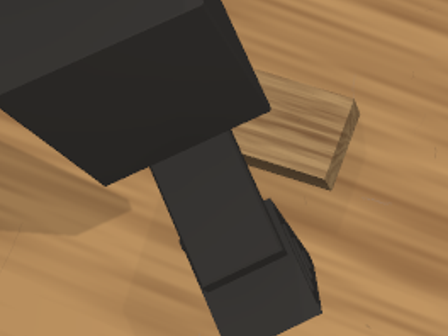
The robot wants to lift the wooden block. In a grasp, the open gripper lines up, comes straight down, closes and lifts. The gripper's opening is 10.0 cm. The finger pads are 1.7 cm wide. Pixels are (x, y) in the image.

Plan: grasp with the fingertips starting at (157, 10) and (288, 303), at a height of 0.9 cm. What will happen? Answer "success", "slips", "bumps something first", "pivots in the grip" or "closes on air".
slips
